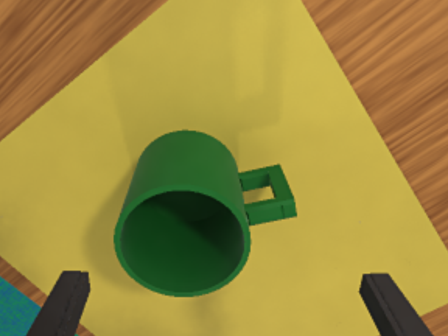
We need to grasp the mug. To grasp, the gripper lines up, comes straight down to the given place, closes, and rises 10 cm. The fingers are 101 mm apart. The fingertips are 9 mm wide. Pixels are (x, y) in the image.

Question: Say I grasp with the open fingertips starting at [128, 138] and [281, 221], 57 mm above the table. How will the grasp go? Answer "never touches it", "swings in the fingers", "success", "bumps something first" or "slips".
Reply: success
